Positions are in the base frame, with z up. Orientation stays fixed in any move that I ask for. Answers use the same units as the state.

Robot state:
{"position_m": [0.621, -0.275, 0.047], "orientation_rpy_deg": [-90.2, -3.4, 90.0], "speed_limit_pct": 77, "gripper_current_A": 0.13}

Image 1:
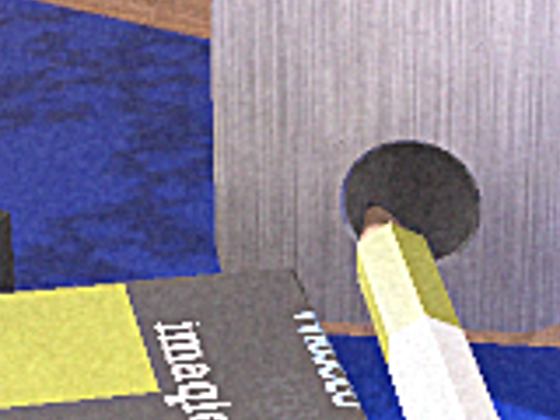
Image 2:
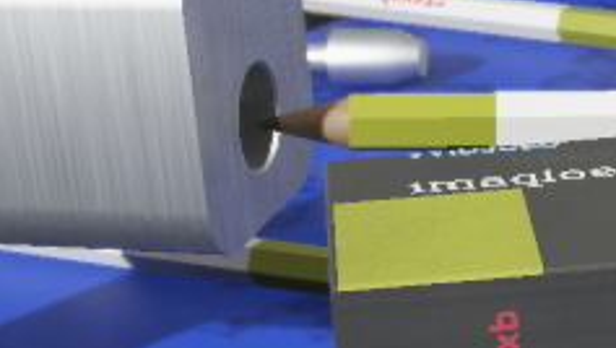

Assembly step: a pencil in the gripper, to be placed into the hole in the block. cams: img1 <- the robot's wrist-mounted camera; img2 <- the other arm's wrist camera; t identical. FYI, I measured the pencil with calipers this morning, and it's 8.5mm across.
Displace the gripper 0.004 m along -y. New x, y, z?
[0.621, -0.279, 0.047]
